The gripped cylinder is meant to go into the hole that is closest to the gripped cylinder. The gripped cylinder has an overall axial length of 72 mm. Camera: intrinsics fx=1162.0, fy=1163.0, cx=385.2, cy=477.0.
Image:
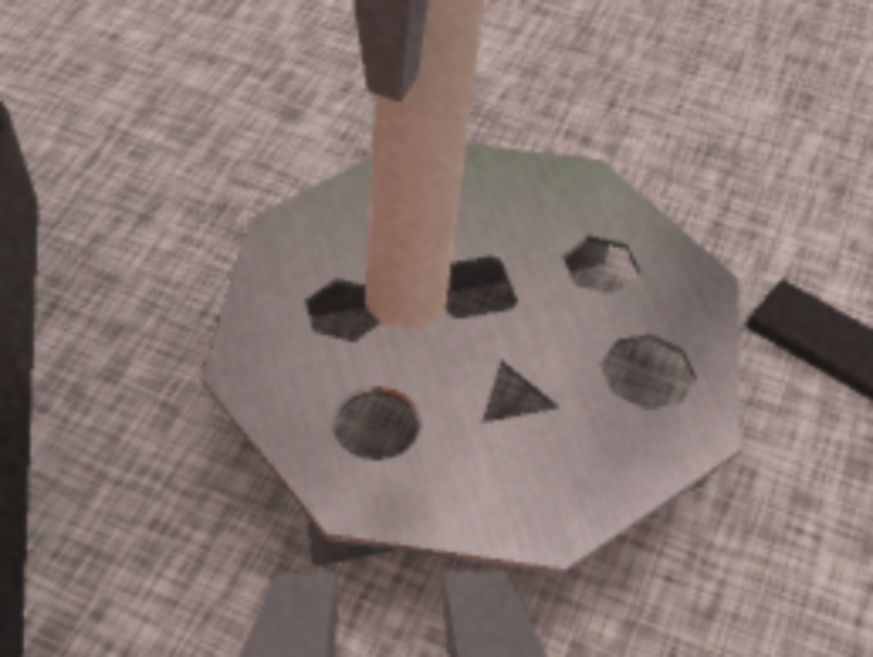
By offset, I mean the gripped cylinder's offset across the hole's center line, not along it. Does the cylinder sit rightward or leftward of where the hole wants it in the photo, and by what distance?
Rightward, 6 mm
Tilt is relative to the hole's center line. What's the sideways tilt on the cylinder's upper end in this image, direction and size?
Right, 2°
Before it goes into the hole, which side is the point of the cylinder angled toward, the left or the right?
It's angled toward the left.
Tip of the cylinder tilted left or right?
Left
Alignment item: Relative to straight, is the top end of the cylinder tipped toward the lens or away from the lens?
The top end is tipped 4° away from the lens.
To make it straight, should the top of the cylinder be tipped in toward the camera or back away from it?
It should be tipped 4 degrees in toward the camera.
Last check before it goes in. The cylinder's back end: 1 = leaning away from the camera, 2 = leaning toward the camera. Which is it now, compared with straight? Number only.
1
